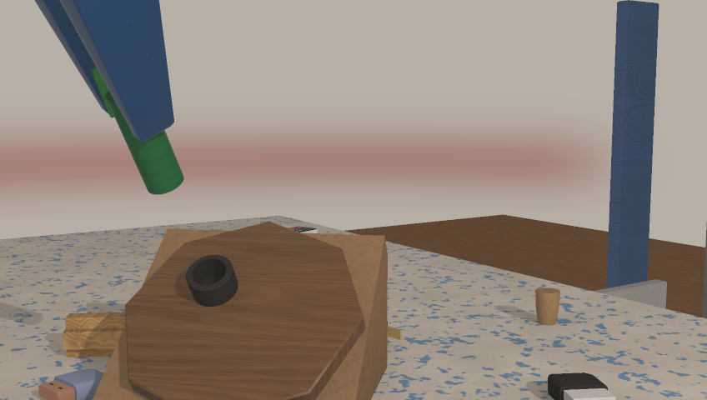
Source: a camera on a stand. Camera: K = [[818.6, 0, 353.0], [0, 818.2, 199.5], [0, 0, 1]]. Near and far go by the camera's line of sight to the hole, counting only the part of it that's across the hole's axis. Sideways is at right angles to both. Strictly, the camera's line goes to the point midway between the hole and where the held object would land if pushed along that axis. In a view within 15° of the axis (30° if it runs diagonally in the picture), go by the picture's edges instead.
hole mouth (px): (209, 271)
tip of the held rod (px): (165, 182)
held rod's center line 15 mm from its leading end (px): (154, 156)
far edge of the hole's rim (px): (204, 260)
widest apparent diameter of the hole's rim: 35 px
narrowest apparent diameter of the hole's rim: 25 px
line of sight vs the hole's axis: 44°
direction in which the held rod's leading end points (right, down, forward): [0.21, 0.78, 0.59]
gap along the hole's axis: 70.0 mm
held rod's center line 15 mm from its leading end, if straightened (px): (156, 158)
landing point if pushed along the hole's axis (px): (203, 281)

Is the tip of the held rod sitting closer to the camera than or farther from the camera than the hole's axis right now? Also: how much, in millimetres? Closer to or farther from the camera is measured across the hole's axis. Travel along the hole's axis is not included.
5.3 mm closer

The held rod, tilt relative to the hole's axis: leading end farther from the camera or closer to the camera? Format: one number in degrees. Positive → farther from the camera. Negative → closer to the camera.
-8

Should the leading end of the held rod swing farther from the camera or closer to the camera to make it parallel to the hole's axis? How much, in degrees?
8° farther

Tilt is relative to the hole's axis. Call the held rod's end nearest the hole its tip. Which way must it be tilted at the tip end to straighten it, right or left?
left

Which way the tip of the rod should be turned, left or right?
It should be turned to the left.
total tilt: 8°
